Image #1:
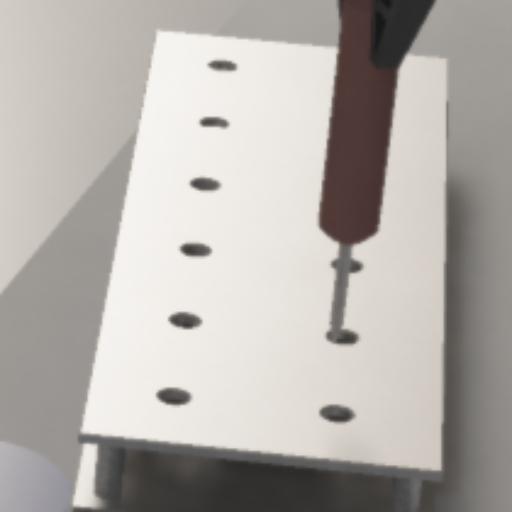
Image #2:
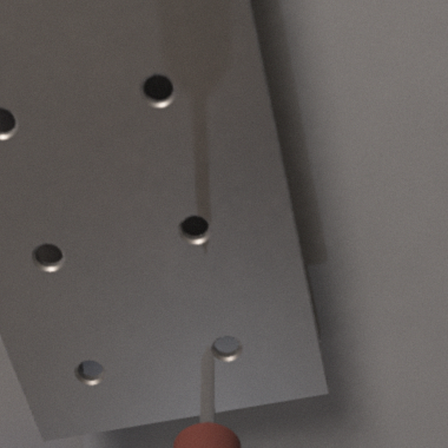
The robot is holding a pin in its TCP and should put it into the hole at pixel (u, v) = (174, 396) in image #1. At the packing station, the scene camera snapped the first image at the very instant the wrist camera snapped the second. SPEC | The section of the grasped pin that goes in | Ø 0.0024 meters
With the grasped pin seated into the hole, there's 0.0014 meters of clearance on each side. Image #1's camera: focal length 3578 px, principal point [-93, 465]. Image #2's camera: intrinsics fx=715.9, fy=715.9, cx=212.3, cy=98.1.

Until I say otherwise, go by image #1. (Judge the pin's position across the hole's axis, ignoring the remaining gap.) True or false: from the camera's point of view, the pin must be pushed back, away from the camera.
False

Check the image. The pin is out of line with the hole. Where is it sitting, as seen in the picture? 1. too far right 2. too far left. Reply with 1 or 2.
1

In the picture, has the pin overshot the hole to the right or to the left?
It has overshot to the right.
